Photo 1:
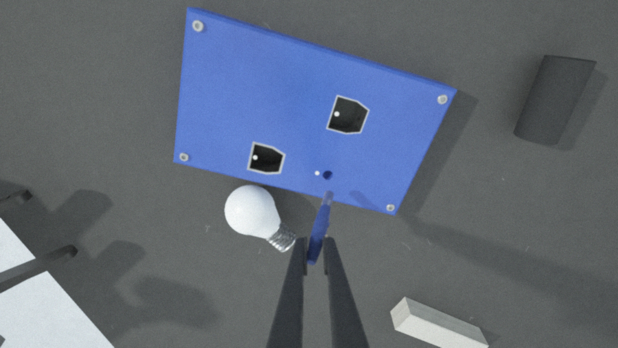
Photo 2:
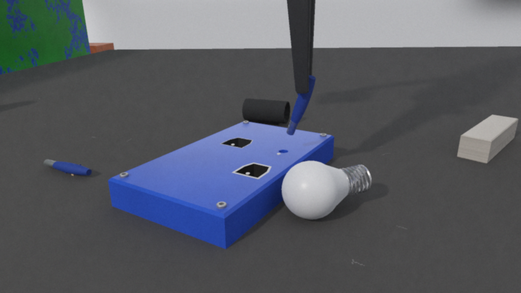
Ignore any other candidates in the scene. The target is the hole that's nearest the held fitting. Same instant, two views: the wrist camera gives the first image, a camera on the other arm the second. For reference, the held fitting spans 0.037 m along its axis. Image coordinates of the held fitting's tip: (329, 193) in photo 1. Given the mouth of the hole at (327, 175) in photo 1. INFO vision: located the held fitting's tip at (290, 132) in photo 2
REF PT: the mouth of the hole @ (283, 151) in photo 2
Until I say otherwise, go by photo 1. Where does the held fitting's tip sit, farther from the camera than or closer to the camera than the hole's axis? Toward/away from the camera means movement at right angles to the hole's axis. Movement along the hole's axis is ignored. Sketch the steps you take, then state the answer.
Photo 1: tip at (329, 193), hole at (327, 175)
Photo 2: tip at (290, 132), hole at (283, 151)
Let g be the gap along the axis, d the offset away from photo 1's camera, and s the offset to the right in photo 1
s ≈ -0.2 mm
In photo 1 it looks 8.6 mm out along the axis: 0.47 g + 0.88 d = 8.6
In photo 2 it looks 10.5 mm out along the axis: 0.94 g - 0.03 d + 0.35 s = 10.5
Solving: g = 11.4 mm, d = 3.7 mm
Final answer: Farther

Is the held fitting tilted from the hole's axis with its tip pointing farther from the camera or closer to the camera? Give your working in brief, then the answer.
Tip at (329, 193)
30 mm back along its center line: (314, 247)
If it were straight, that would be at (333, 232)
The difference has a component of 18.0 px farther from the camera
At about 1.93 px/mm, that's 18.0 / 1.93 = 9.3 mm
Its tail end leans asin(9.3 / 30) = 18° that way, so its tip points closer to the camera
Final answer: Closer

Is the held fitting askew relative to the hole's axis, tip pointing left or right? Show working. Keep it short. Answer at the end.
Tip at (329, 193)
30 mm back along its center line: (314, 247)
If it were straight, that would be at (333, 232)
The difference has a component of 20.9 px left
At about 2.45 px/mm, that's 20.9 / 2.45 = 8.5 mm
Its tail end leans asin(8.5 / 30) = 16° that way, so its tip points right
Final answer: Right
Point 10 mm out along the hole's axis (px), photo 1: (329, 185)
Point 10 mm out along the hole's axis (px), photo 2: (283, 134)
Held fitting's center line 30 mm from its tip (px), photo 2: (307, 88)
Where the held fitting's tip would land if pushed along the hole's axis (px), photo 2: (289, 151)
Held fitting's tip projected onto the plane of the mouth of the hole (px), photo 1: (328, 181)

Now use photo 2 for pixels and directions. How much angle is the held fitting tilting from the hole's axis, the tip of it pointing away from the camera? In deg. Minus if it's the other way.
19

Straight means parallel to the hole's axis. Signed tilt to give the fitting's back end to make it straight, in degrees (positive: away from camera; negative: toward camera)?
+19°
